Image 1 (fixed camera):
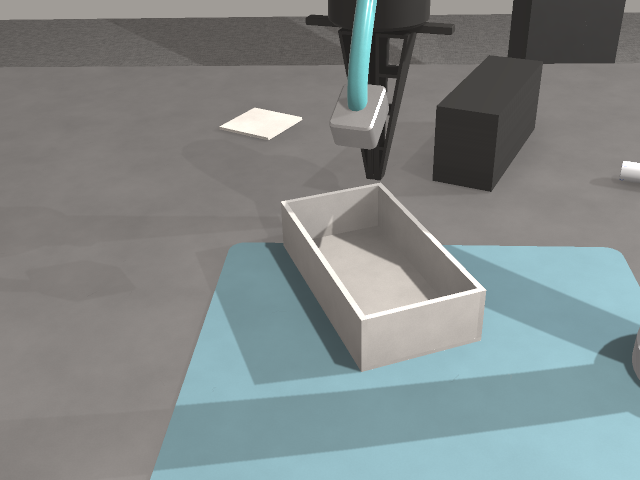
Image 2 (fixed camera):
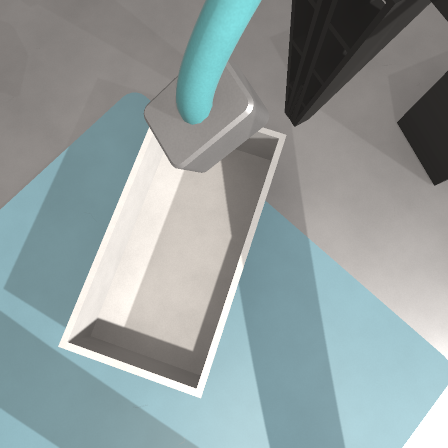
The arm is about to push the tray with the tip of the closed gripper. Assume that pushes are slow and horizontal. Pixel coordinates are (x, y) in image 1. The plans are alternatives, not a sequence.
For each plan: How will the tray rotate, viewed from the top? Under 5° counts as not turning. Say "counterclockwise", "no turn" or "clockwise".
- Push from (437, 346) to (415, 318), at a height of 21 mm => no turn
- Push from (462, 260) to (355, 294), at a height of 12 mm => clockwise
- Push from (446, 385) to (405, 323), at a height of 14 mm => no turn
